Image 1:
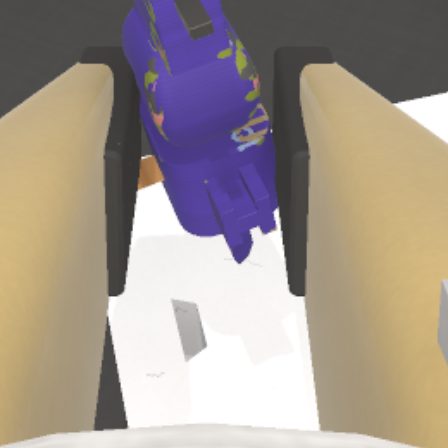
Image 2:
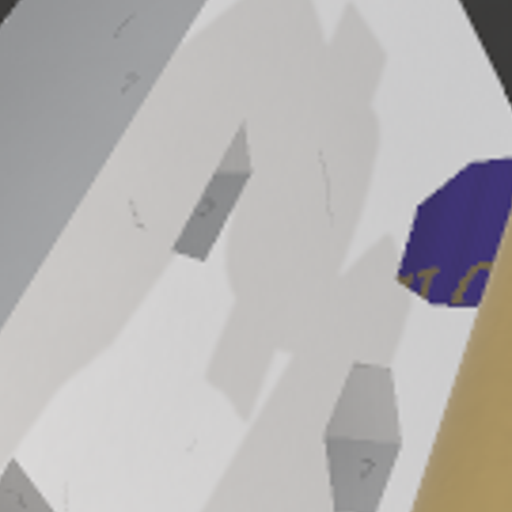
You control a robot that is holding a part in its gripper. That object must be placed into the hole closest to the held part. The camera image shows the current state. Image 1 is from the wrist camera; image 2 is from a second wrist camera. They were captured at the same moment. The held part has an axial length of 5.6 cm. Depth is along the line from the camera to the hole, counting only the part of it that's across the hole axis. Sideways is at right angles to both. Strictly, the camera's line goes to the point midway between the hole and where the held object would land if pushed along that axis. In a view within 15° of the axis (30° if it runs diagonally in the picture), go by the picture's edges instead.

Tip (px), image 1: (238, 248)
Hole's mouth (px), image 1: (190, 327)
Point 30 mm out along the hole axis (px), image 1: (168, 186)
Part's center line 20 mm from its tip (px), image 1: (211, 148)
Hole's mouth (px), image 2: (219, 199)
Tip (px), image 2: (412, 248)
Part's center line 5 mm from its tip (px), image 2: (470, 243)
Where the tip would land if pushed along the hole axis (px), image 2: (282, 245)
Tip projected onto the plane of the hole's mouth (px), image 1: (243, 298)

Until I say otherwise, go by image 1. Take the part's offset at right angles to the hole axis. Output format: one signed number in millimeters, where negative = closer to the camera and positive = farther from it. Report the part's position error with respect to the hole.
4

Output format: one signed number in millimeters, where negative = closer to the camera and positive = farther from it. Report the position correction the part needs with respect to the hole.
-4

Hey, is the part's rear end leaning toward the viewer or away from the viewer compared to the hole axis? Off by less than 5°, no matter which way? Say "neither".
neither

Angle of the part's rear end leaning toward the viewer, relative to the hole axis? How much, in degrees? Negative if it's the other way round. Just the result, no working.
-1

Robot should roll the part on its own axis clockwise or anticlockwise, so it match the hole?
clockwise

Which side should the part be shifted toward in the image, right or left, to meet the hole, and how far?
Left, 8 mm

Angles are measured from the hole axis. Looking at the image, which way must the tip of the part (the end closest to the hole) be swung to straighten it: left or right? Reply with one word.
left

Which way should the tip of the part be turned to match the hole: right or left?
Left

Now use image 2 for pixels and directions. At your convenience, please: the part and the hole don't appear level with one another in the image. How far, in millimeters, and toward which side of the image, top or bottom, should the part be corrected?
Toward the top, 3 mm
